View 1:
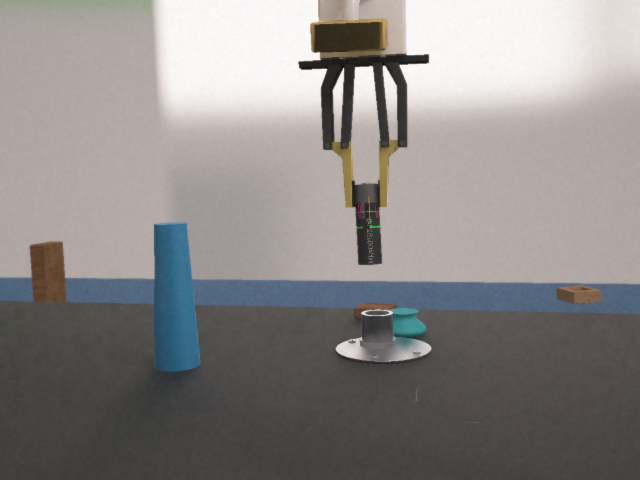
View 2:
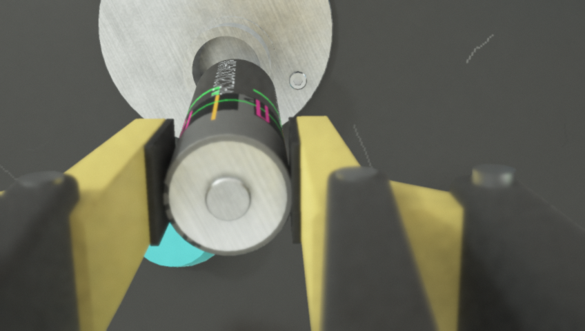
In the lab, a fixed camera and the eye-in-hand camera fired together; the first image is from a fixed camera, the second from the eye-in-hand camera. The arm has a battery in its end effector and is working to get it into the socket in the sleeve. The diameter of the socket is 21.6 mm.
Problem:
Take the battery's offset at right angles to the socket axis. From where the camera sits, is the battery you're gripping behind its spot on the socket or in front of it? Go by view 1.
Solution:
Behind

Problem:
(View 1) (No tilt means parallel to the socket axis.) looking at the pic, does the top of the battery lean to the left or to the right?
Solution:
left

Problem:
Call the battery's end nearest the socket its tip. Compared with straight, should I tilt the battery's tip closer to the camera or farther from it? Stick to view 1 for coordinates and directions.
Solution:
Farther from the camera.

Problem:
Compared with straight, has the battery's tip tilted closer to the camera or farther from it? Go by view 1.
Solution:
Closer to the camera.

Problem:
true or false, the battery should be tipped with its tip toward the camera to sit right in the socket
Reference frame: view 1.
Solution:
false

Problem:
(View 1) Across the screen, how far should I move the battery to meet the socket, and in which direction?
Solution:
5.0 mm to the right
